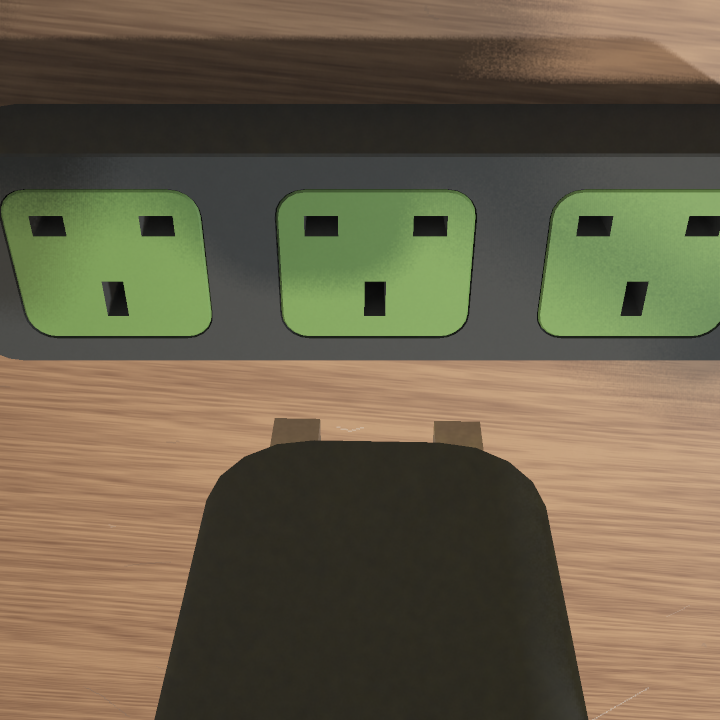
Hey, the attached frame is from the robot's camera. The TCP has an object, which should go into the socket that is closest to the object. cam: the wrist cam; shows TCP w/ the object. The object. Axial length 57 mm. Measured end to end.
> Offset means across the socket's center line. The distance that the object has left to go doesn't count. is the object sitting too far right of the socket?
no
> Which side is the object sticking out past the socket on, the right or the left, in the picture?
left
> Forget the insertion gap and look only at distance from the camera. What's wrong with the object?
Too close to the camera.
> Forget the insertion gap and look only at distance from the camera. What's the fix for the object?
Move it away from the camera.
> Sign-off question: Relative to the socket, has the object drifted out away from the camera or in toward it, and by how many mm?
In toward the camera, 2.4 mm
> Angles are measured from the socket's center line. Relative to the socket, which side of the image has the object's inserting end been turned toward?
Right
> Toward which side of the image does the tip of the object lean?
Right
